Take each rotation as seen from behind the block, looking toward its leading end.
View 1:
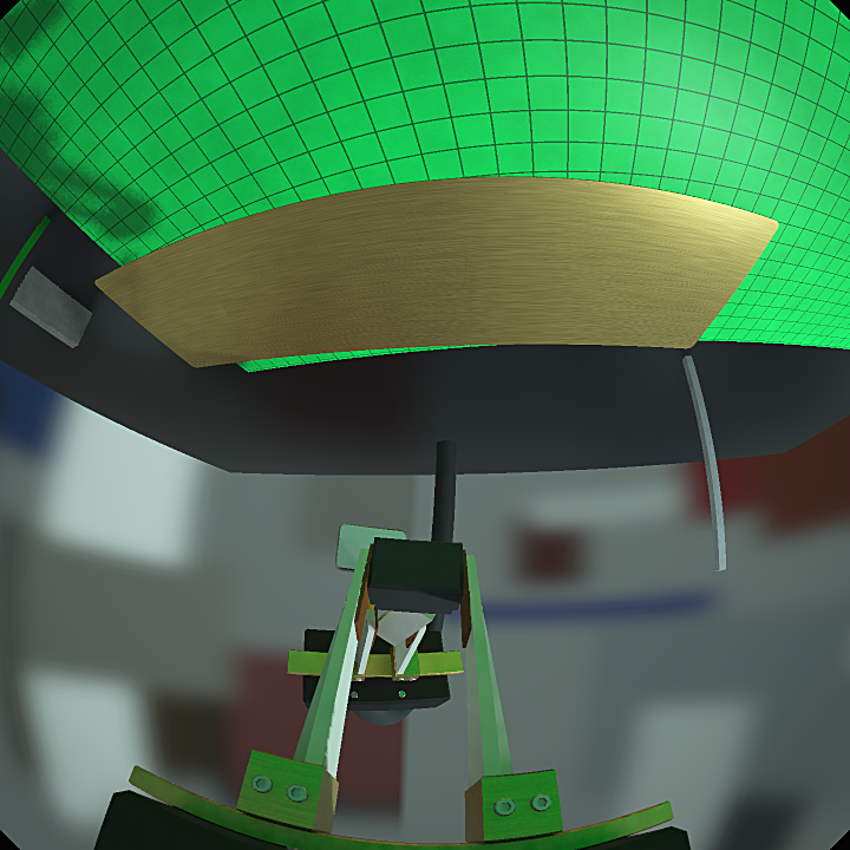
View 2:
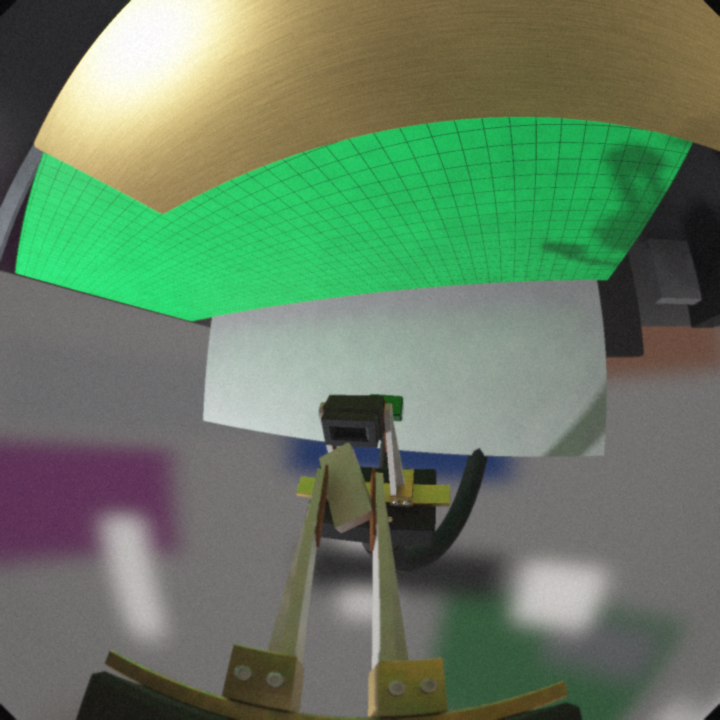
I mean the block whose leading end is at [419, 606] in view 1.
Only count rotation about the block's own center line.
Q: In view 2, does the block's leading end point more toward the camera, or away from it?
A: Away
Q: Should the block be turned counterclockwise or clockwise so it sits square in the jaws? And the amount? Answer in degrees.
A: 31° clockwise
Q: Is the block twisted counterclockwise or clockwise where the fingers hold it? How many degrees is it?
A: 31° counterclockwise
